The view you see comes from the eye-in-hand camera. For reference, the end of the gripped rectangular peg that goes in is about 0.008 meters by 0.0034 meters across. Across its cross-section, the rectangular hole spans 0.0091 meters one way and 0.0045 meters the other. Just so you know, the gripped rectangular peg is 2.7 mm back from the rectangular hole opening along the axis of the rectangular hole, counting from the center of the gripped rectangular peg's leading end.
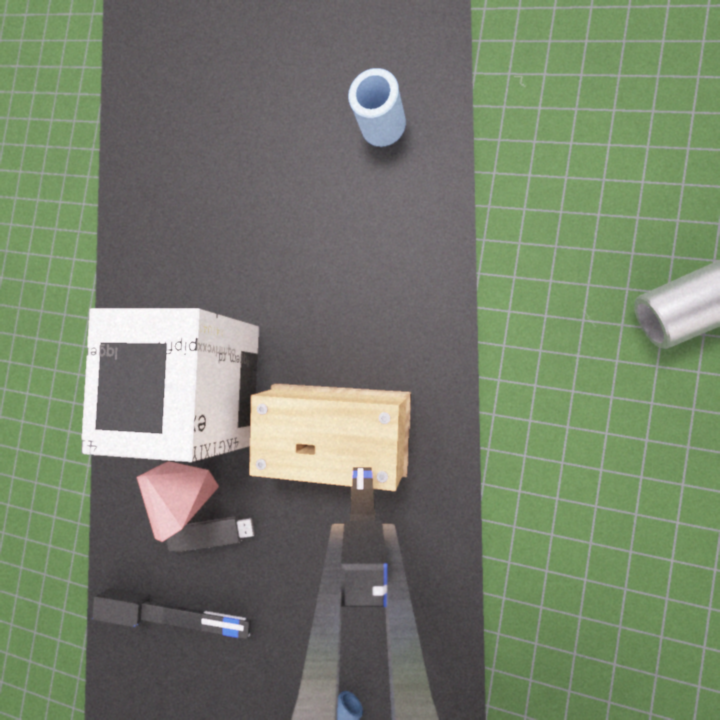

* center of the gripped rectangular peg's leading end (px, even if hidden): [362, 470]
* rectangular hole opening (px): [305, 449]
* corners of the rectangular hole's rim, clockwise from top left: [295, 443], [315, 444], [315, 455], [295, 453]
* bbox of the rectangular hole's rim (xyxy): [295, 443, 315, 455]
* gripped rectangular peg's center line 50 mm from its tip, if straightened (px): [327, 514]
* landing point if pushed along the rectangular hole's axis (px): [363, 468]
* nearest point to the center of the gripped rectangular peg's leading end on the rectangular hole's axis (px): [303, 450]

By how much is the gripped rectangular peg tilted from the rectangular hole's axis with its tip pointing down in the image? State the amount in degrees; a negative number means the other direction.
-4

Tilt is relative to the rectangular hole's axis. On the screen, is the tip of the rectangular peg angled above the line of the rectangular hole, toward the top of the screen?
Yes

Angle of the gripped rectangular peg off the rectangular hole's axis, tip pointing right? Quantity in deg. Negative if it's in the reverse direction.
-13

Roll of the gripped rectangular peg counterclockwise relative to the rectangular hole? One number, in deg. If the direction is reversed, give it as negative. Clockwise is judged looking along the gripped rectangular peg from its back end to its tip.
2

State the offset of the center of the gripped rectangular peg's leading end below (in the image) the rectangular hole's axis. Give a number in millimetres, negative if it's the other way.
7

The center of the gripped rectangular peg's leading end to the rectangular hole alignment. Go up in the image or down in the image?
up
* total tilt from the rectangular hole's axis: 13 deg
